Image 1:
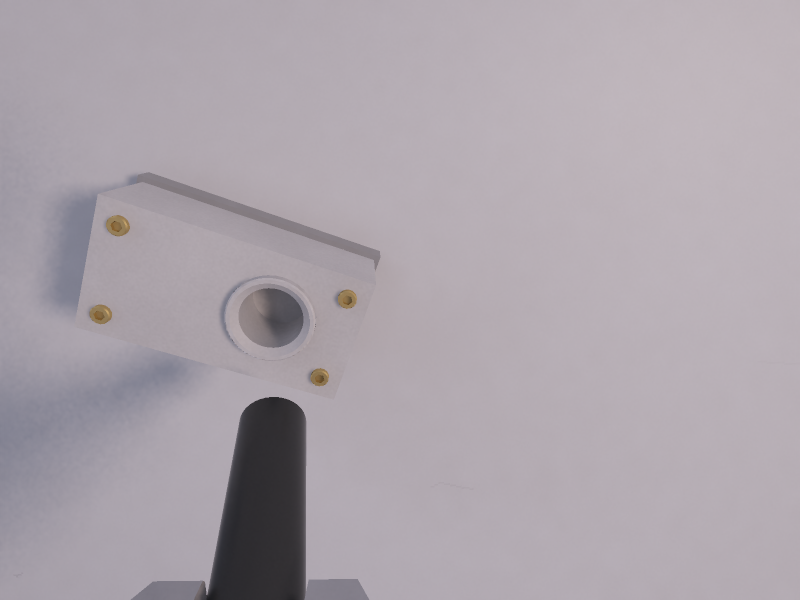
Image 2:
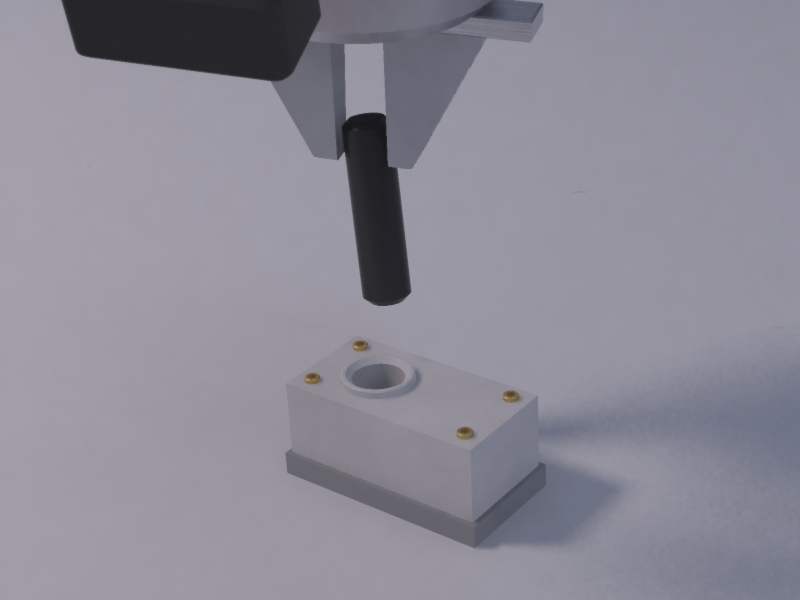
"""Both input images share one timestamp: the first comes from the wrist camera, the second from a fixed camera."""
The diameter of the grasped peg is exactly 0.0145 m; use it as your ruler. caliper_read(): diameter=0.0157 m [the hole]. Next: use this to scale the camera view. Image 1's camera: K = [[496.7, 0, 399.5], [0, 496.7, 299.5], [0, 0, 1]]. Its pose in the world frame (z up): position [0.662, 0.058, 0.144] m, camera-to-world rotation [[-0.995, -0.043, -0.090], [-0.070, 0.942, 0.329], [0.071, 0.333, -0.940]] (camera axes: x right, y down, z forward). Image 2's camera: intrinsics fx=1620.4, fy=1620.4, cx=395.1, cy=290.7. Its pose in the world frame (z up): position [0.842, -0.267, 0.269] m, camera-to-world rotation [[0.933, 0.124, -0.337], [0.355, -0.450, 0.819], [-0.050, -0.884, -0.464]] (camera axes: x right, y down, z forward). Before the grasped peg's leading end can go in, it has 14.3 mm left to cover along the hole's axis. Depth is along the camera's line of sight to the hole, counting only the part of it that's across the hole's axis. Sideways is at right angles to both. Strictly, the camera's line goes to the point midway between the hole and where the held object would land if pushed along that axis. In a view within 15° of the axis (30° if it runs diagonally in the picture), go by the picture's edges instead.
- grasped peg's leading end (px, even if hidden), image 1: (273, 417)
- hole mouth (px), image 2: (378, 372)
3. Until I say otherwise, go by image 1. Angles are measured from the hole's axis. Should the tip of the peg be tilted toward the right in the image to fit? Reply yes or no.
yes
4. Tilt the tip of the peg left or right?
Right
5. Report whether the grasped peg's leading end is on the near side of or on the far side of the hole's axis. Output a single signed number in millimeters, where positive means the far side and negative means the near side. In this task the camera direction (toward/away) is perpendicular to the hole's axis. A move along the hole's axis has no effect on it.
15.8
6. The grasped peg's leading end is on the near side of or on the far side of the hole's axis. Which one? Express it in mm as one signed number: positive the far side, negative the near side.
15.8
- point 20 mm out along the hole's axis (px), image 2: (374, 311)
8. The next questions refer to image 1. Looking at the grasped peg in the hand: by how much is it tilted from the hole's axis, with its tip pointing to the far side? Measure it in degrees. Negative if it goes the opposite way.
-4
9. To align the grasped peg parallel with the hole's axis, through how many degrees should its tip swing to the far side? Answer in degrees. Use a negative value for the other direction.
4
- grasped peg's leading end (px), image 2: (387, 299)
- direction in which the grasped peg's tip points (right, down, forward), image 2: [0.11, 0.93, 0.34]
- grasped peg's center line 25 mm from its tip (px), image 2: (378, 218)
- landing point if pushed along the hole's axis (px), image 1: (283, 386)
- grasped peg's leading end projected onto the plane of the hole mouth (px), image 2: (390, 341)
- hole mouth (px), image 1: (269, 321)
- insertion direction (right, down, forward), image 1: [-0.07, -0.33, 0.94]
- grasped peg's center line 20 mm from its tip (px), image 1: (267, 485)
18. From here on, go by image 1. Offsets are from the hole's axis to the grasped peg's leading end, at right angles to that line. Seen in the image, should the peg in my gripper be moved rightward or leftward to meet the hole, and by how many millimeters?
Leftward, 8.5 mm
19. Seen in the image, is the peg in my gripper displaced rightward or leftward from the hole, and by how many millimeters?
Rightward, 8.5 mm
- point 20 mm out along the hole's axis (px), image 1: (252, 358)
